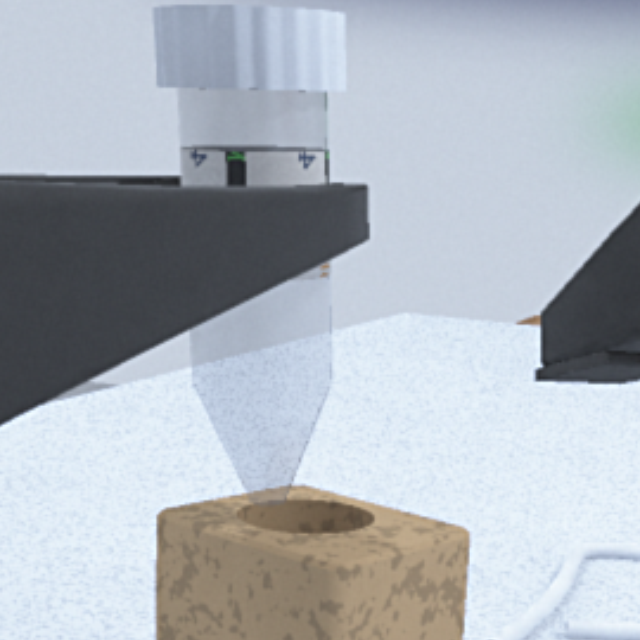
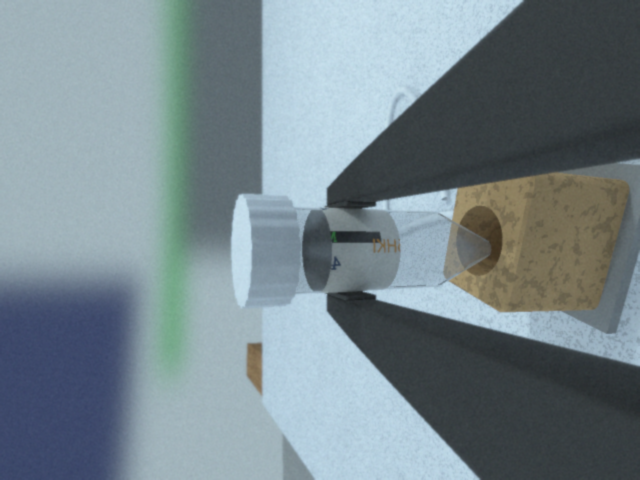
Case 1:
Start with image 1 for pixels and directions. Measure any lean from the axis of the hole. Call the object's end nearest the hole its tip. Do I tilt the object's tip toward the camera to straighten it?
Yes.
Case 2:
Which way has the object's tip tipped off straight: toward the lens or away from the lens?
Away from the lens, by 3°.
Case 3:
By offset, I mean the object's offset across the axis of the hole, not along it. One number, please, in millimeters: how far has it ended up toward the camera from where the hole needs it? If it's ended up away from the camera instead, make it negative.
+6.5 mm
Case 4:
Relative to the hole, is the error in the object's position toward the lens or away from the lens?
Toward the lens
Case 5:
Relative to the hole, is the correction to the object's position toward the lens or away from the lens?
Away from the lens
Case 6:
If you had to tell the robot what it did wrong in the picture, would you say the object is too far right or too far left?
I'd say it's too far left.
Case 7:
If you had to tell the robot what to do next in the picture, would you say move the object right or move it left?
I'd say move it right.
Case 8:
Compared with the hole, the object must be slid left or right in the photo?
Right
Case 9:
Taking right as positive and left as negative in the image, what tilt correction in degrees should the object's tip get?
-4°
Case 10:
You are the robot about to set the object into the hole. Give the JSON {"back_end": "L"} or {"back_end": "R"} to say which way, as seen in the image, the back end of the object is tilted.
{"back_end": "L"}
